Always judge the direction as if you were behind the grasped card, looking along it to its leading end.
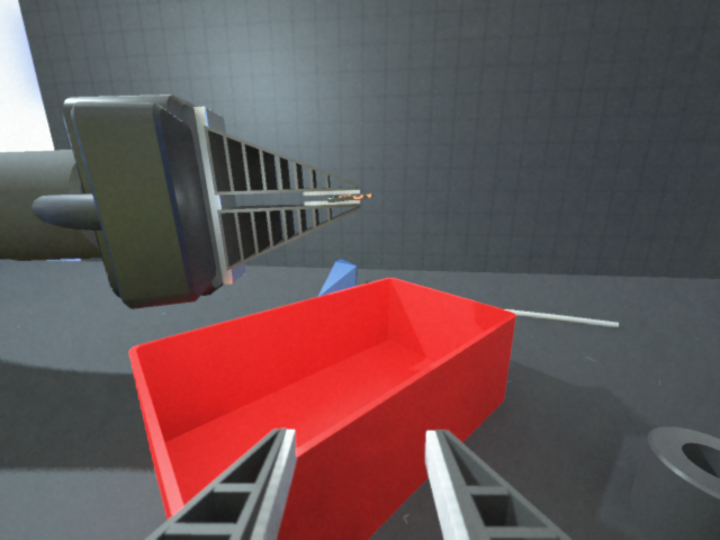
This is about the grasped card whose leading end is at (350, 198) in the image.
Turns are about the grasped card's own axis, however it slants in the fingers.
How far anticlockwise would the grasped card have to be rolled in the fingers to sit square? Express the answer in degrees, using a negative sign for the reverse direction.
5

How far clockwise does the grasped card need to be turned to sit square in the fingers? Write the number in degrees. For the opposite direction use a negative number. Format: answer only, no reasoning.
-5
